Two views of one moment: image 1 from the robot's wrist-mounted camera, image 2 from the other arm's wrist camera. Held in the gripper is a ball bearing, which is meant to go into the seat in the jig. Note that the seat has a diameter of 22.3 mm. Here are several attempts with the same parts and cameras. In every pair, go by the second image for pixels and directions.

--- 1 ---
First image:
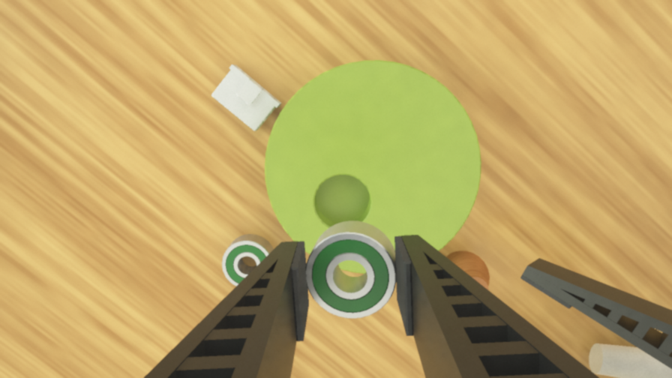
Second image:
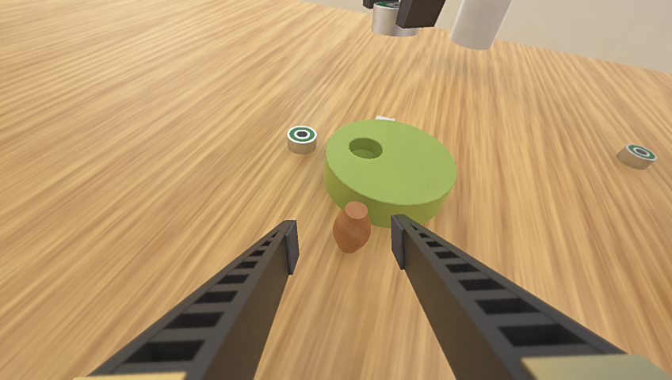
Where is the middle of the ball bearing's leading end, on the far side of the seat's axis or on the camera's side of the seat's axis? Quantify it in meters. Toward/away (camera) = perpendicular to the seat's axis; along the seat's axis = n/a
0.0021 m to the camera's side
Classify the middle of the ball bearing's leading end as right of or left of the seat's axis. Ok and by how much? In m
0.0019 m right
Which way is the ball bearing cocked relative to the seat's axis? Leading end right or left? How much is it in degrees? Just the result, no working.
4 degrees right
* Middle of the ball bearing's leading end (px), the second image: x=394, y=31
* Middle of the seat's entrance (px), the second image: x=365, y=147

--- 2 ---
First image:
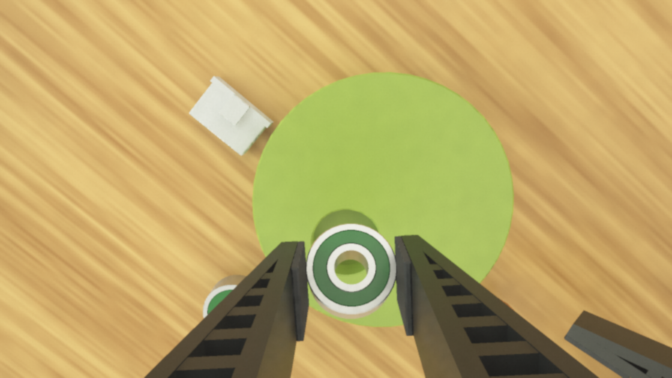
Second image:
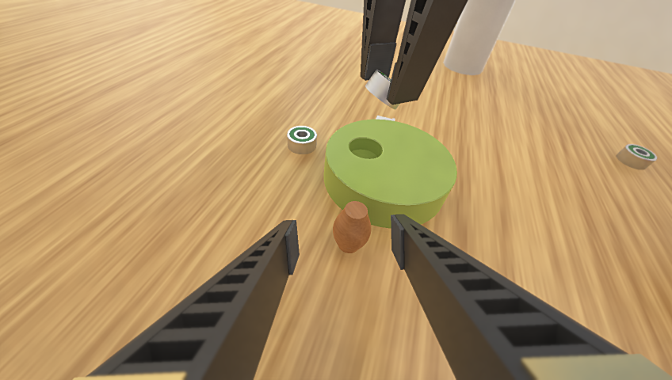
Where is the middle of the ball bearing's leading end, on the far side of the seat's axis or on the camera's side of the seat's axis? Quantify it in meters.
0.0007 m to the far side
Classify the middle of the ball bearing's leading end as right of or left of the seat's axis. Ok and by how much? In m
0.0023 m right
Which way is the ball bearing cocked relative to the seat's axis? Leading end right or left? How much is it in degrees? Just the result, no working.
25 degrees left
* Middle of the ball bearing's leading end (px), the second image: x=380, y=97
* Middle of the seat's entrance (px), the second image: x=365, y=147

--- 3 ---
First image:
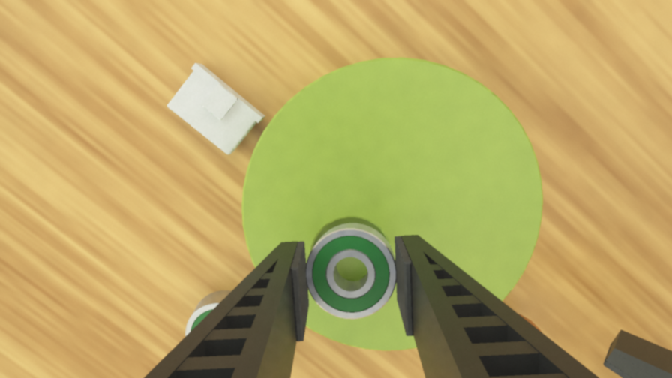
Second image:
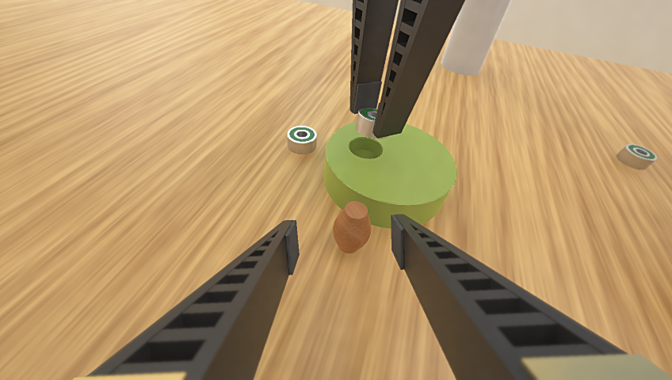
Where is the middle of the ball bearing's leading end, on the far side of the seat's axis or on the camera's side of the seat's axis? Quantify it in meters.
0.0012 m to the far side
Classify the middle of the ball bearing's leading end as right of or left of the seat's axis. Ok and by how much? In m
0.0014 m right
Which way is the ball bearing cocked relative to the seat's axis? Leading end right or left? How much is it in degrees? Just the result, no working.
4 degrees left
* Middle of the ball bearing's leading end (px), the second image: x=371, y=130
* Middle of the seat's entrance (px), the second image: x=365, y=147

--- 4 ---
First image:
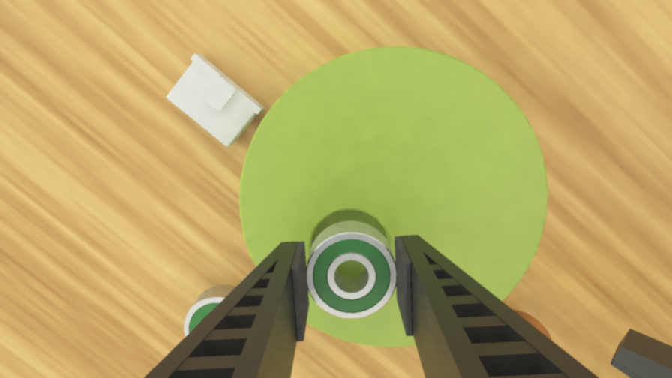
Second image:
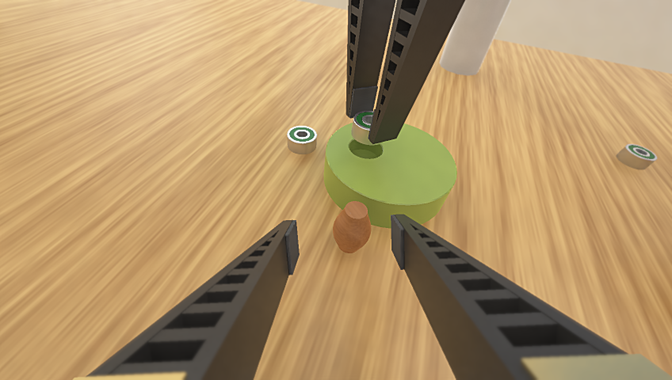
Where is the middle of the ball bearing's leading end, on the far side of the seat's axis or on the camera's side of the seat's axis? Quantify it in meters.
0.0001 m to the camera's side
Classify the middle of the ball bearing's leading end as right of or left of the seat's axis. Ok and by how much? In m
0.0001 m left
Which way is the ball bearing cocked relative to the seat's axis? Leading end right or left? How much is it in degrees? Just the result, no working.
0 degrees
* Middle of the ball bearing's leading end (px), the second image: x=368, y=134
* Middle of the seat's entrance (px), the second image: x=365, y=147

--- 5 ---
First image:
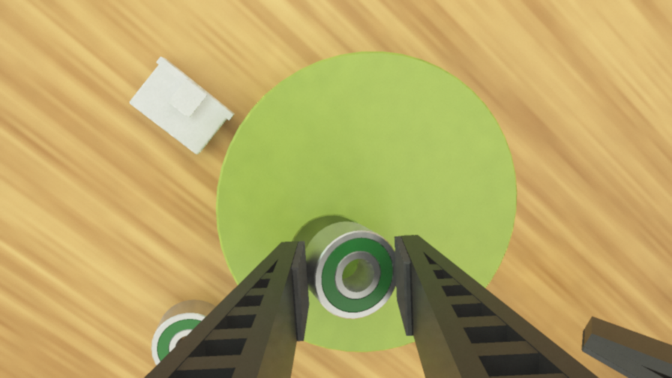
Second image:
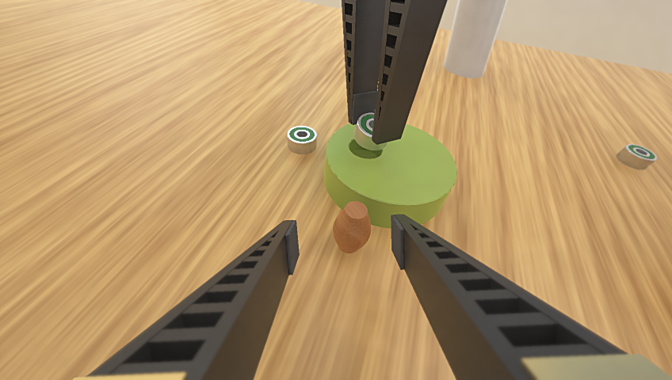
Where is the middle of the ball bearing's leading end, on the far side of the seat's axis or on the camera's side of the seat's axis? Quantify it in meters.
0.0011 m to the camera's side
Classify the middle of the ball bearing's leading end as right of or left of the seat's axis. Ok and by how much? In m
0.0016 m right
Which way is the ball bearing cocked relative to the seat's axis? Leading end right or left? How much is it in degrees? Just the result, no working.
7 degrees left
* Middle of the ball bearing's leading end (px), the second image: x=370, y=137
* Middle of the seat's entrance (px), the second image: x=365, y=147
